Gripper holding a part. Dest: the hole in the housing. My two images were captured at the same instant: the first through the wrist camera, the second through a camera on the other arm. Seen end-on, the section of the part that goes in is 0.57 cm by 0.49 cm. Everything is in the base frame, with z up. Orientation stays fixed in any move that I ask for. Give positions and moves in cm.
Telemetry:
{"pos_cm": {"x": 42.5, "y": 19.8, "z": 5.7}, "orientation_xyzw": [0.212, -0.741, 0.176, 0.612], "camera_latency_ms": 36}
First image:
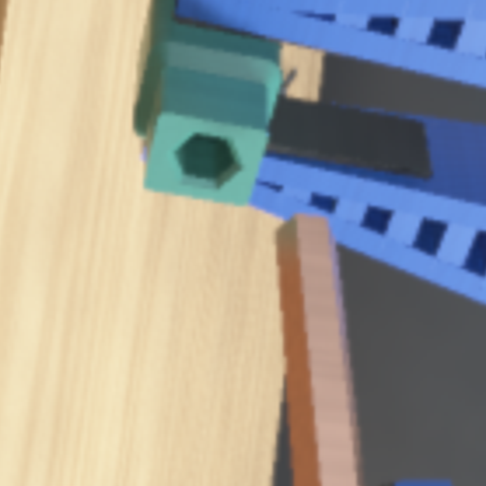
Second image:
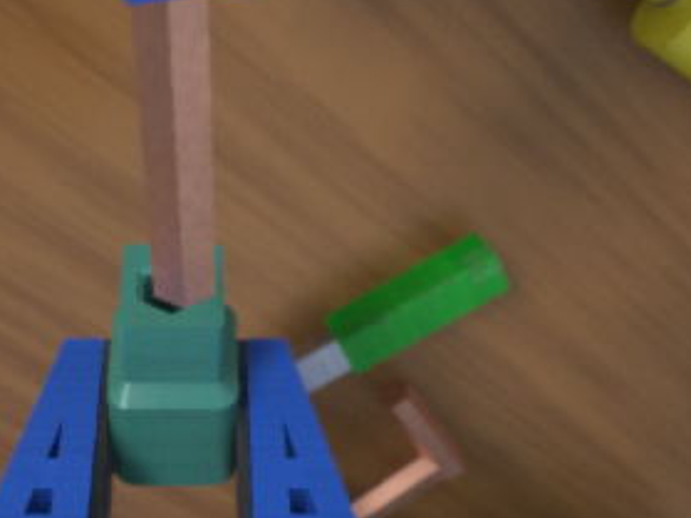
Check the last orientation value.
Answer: [0.212, -0.741, 0.176, 0.612]
